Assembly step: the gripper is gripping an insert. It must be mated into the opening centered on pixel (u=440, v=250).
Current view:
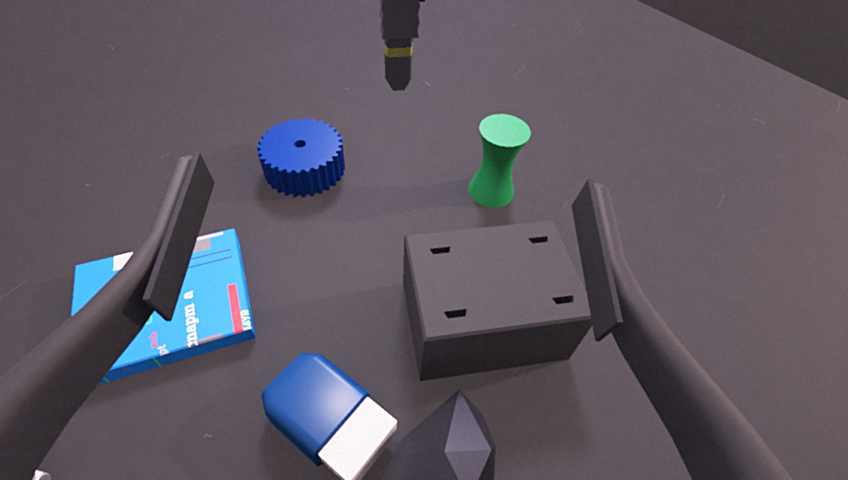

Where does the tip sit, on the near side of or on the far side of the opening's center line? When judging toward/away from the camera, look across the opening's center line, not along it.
Far side
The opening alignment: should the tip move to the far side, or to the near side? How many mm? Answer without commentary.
Near side, 11.7 mm
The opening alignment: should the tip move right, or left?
Right
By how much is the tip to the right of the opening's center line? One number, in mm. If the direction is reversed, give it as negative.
-17.3
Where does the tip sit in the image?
[398, 89]
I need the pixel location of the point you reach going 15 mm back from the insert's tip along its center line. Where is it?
[399, 40]
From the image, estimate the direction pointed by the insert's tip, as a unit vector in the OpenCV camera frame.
[-0.05, 0.63, 0.78]
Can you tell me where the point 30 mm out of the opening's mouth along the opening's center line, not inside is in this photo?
[447, 195]
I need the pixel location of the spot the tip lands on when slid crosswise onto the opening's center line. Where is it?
[457, 117]
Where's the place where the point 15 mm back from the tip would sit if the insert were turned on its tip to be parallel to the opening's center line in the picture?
[399, 40]
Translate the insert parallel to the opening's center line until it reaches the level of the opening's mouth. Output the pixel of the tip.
[397, 224]
